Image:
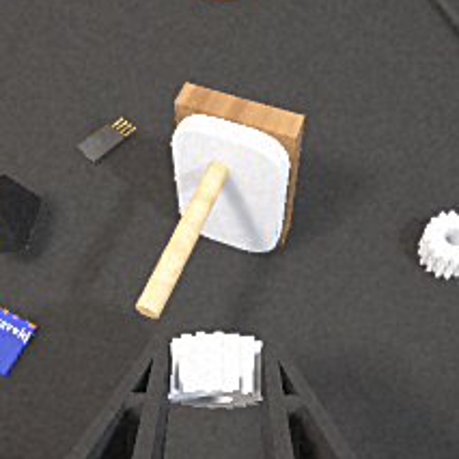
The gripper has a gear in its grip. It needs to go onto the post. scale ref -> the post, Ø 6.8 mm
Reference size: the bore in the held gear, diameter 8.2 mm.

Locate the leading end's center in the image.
(216, 346)
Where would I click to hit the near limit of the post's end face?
(147, 308)
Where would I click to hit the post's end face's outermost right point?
(158, 317)
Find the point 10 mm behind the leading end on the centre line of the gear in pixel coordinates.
(215, 385)
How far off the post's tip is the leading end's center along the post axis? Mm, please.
7.3 mm
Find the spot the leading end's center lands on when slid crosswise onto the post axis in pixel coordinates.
(135, 334)
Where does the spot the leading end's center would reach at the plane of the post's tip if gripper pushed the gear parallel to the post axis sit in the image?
(227, 320)
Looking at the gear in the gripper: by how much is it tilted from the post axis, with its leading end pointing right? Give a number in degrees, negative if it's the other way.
-21
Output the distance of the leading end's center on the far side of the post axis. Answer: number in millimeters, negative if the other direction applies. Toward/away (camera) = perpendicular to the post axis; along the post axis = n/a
-21.4
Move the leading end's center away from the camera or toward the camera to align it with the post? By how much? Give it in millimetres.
away, 21.4 mm
